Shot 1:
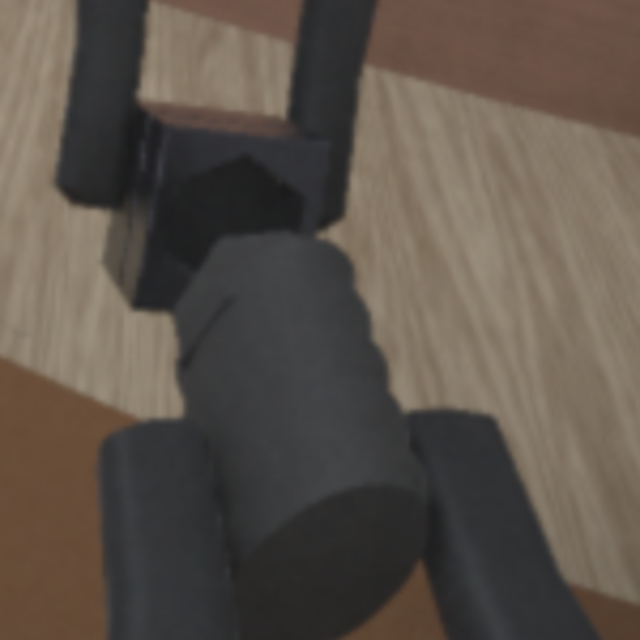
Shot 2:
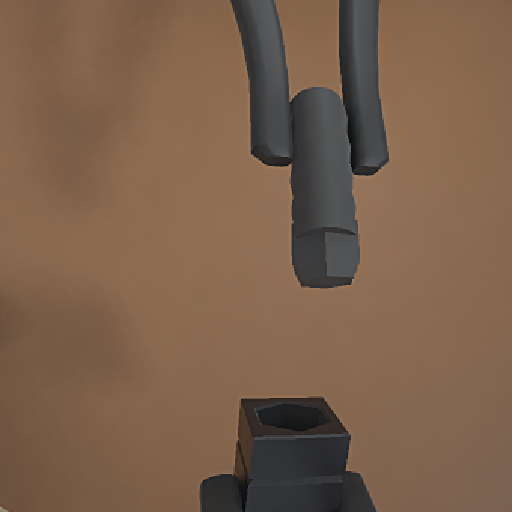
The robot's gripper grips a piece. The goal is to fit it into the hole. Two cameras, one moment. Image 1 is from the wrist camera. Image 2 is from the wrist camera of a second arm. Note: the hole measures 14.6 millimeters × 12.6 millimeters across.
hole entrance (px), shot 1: (234,228)
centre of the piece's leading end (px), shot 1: (253,280)
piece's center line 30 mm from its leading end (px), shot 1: (311,523)
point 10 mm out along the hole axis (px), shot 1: (258,248)
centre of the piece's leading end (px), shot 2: (326,282)
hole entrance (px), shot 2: (292,415)
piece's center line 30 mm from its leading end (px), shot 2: (318,133)
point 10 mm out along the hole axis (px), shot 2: (297,365)
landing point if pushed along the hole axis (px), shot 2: (314,414)
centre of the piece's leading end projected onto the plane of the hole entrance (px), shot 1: (193,222)

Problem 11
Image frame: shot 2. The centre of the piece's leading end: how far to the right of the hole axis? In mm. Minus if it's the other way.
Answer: 4

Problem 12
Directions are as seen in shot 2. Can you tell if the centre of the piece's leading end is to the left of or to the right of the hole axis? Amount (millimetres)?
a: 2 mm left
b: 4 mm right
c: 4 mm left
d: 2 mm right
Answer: b

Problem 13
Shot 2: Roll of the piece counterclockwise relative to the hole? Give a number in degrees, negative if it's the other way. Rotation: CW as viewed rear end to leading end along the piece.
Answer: -16

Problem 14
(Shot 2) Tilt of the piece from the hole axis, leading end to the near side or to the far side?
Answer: near side

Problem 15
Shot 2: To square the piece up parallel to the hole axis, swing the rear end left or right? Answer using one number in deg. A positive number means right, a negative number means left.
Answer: 5
